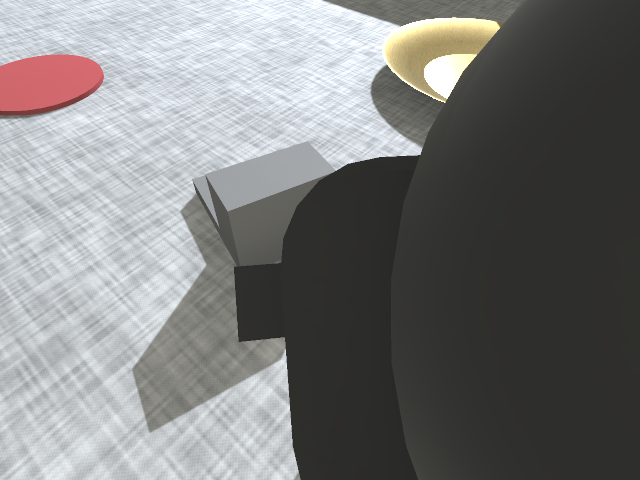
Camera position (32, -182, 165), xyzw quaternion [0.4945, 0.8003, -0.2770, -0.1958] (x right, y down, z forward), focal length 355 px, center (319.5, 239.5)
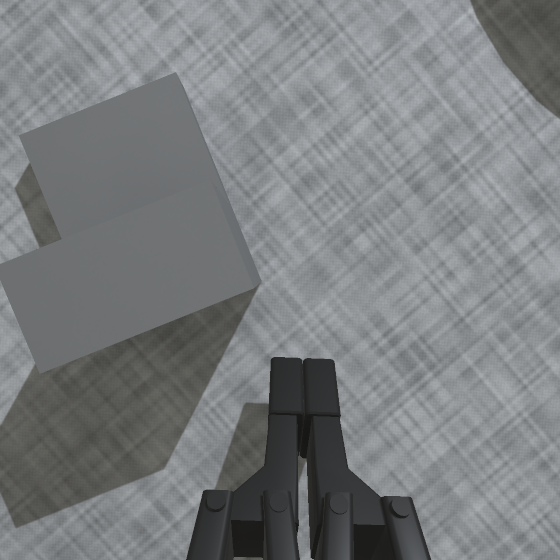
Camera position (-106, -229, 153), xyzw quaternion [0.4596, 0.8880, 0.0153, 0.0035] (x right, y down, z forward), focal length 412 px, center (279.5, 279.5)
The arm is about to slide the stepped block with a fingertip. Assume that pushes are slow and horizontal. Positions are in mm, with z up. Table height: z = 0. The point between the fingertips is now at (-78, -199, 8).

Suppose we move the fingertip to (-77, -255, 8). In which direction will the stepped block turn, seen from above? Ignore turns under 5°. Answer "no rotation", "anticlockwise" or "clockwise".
clockwise

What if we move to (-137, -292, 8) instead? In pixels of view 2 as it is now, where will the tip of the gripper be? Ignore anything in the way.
(181, 91)

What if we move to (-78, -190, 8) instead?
(322, 397)

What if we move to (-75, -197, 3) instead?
(300, 387)
